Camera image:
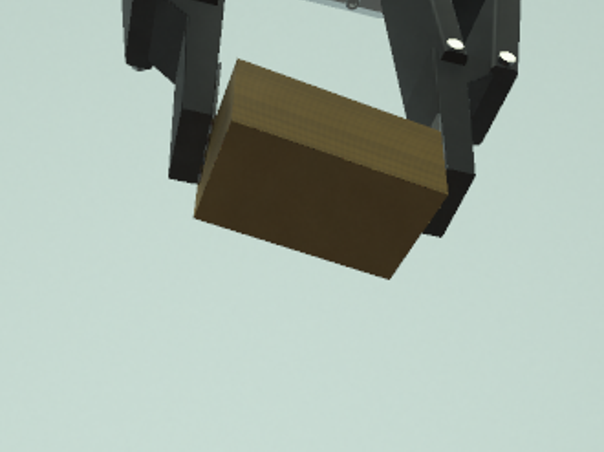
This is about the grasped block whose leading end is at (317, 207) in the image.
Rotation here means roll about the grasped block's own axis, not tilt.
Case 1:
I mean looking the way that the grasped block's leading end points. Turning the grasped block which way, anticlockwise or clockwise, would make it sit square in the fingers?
Clockwise

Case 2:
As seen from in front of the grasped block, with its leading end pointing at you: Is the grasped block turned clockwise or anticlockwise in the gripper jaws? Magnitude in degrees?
Clockwise, 6.6 deg

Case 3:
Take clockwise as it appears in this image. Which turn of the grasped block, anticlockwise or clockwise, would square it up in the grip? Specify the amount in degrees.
Anticlockwise, 6.6 deg

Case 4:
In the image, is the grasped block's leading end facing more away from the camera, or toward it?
Toward

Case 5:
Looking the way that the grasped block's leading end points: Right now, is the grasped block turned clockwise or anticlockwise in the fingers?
Anticlockwise
